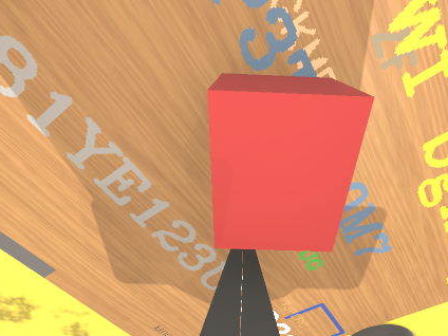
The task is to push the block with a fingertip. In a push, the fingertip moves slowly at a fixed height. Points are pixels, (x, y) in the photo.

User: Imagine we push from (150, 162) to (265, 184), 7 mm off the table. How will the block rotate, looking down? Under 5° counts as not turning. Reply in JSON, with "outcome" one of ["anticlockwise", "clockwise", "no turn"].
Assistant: {"outcome": "anticlockwise"}

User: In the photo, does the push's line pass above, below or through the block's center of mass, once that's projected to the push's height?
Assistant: Below it

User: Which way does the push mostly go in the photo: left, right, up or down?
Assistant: right
